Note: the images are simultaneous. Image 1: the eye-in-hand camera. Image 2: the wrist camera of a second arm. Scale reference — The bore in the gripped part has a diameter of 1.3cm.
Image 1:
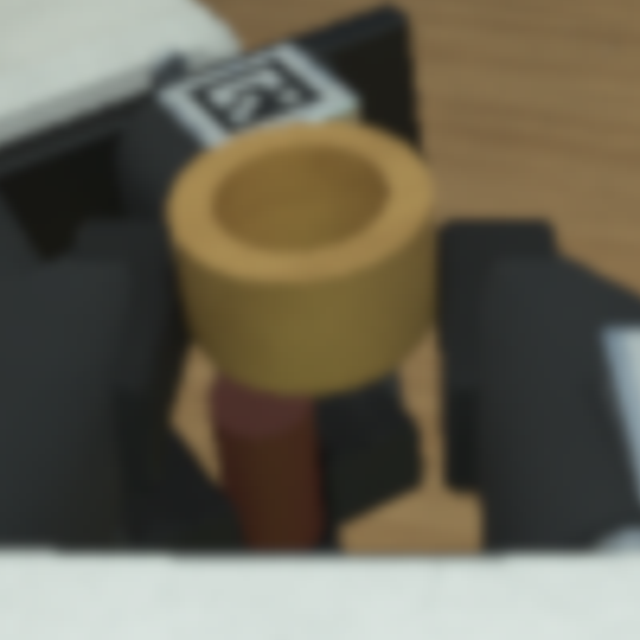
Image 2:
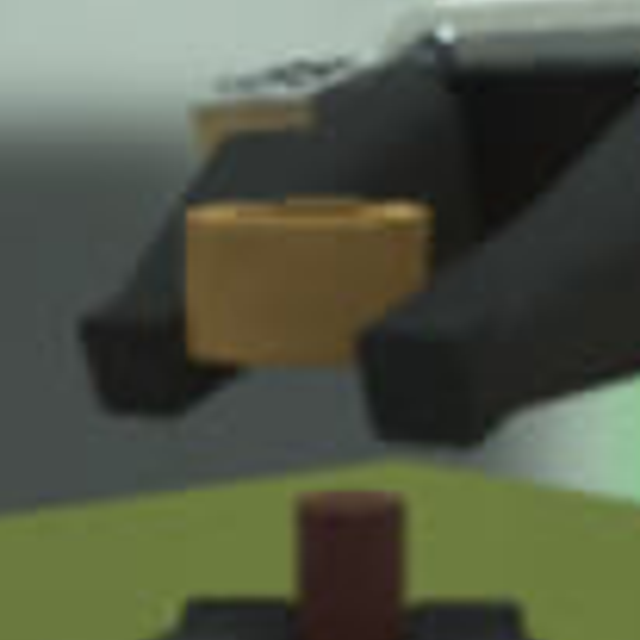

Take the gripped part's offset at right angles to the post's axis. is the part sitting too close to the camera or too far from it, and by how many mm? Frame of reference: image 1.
too close to the camera, 2.0 mm
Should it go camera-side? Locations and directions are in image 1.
No.
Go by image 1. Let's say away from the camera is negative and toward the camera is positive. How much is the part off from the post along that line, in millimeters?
+2.0 mm
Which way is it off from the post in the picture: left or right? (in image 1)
Right
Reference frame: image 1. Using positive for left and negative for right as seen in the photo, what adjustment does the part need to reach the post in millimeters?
+5.0 mm
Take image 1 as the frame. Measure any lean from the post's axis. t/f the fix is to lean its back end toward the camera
true
